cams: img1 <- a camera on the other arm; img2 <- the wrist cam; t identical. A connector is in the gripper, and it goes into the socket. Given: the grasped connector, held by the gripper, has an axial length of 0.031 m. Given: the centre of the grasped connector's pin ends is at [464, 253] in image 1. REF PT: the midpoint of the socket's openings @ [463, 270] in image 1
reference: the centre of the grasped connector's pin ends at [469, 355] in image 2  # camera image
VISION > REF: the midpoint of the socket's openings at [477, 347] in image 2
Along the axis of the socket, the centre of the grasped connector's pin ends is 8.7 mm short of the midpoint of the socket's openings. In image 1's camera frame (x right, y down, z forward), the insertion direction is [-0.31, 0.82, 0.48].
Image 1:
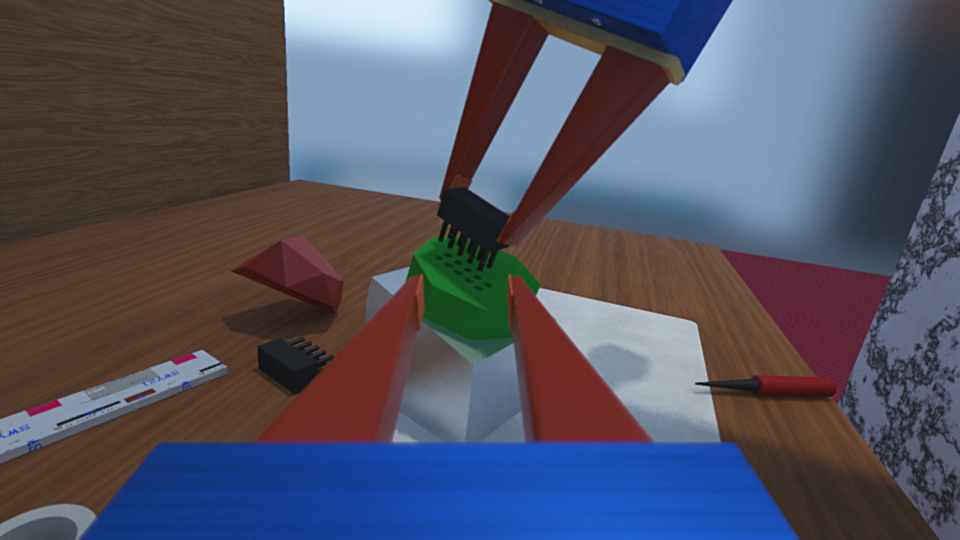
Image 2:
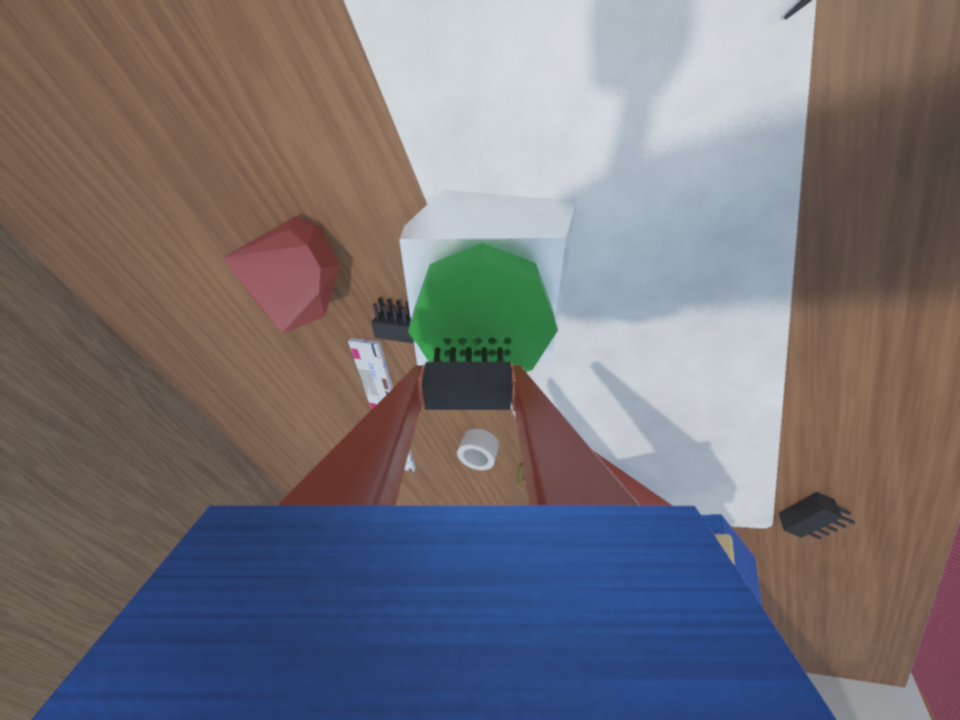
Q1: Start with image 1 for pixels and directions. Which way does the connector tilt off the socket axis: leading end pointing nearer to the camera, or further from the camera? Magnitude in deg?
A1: 0.0 degrees

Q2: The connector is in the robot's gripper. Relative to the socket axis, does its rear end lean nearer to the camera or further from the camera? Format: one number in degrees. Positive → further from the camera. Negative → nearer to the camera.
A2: 0.0

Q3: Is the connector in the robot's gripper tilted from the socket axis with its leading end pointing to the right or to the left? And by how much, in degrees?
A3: 0.0 degrees

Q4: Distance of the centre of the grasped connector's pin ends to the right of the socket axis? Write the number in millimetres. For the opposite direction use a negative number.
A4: -2.7

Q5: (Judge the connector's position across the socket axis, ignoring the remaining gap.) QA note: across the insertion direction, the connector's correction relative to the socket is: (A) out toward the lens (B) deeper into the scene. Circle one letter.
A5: A

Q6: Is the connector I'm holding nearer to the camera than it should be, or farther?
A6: It's farther than it should be.

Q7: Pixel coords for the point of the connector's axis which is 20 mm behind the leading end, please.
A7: [474, 222]

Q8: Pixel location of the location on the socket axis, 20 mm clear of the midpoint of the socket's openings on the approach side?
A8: [473, 240]

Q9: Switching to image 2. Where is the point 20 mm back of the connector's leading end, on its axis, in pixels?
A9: [468, 381]

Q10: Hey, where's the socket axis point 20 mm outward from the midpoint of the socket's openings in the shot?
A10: [477, 372]

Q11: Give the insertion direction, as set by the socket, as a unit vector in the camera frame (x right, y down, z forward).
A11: [0.00, -0.64, 0.77]

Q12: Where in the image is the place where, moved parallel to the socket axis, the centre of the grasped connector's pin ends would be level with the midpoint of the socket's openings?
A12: [469, 345]

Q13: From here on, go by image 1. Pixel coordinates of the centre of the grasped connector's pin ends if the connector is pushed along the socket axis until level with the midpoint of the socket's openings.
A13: [459, 266]
